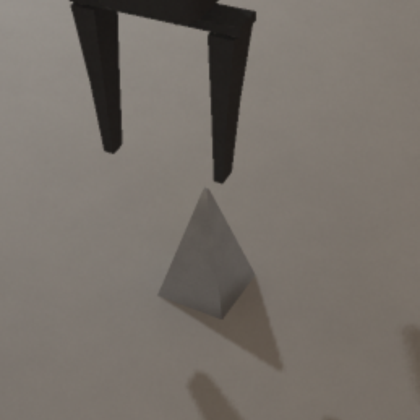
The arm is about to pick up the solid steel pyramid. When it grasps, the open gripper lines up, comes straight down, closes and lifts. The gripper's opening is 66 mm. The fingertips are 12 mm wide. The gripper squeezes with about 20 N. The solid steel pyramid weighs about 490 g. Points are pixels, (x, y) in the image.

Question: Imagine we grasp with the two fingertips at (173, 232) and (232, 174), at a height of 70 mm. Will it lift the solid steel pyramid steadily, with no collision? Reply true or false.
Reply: true
